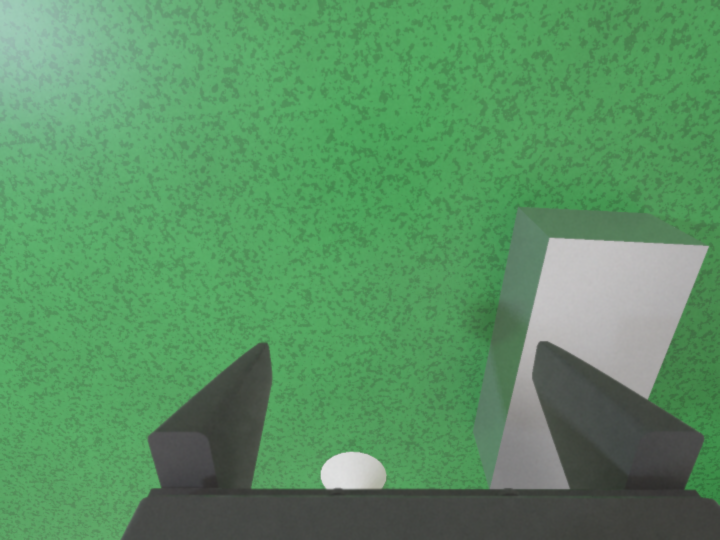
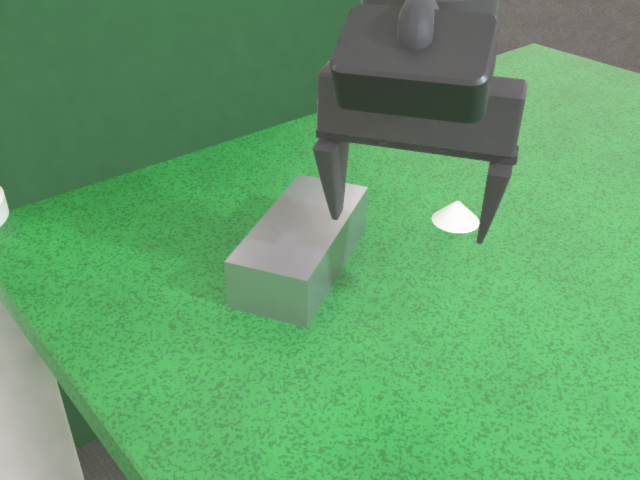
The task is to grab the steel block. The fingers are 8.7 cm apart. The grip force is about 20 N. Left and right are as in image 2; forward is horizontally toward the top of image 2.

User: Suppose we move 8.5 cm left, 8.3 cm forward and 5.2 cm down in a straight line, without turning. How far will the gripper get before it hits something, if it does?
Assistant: About 11.6 cm
